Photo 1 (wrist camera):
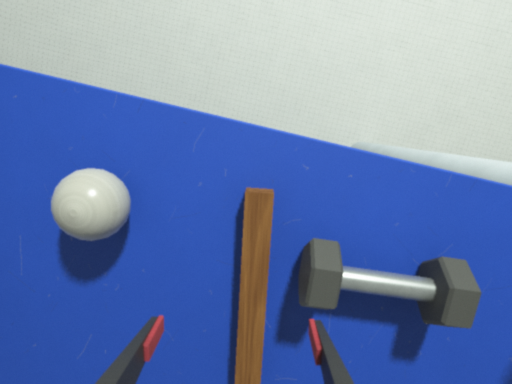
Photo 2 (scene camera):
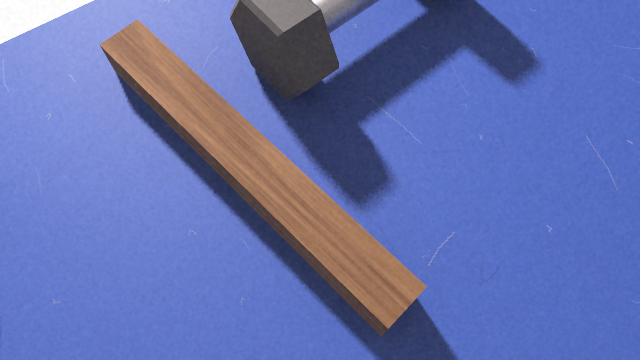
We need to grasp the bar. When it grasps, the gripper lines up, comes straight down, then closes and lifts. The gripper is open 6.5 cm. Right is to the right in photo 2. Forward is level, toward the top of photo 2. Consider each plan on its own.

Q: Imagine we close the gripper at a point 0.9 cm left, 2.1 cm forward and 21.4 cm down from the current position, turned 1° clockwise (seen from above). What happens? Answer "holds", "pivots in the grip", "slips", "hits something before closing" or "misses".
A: holds

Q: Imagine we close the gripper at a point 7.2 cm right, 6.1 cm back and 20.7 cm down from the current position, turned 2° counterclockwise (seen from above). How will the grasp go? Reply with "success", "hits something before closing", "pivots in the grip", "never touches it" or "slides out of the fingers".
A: success

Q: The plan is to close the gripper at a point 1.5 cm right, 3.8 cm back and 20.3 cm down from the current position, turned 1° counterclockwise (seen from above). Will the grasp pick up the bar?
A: No.
